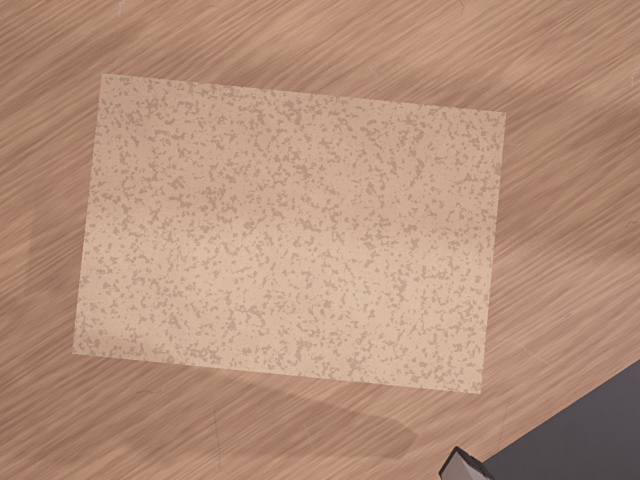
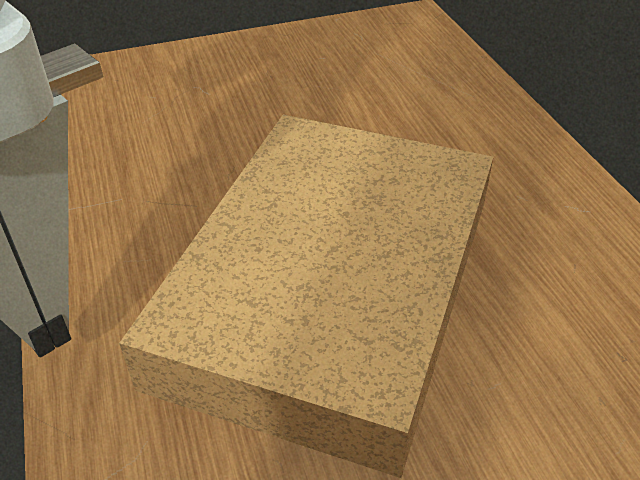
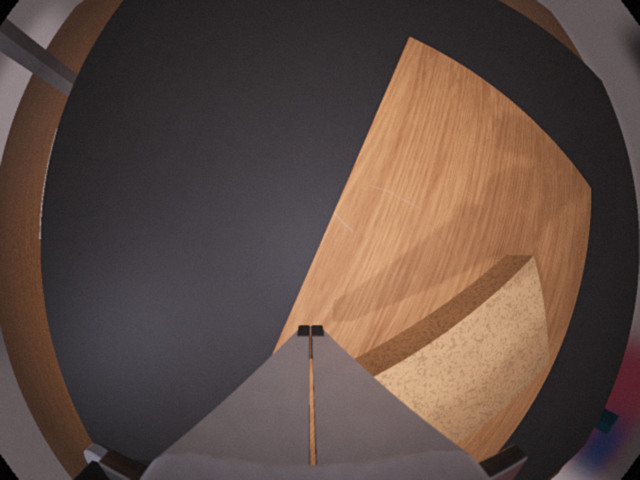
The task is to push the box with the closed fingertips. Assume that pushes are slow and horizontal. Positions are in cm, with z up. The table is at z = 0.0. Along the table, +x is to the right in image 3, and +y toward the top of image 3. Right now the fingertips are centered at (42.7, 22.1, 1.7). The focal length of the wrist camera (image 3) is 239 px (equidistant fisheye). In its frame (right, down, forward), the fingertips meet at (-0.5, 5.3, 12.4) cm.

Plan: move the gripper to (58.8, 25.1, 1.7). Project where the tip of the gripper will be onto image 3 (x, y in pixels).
(527, 270)

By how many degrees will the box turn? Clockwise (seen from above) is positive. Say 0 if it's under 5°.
11

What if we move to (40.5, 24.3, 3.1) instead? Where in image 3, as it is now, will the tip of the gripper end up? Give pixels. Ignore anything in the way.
(264, 303)

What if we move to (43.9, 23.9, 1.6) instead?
(333, 303)
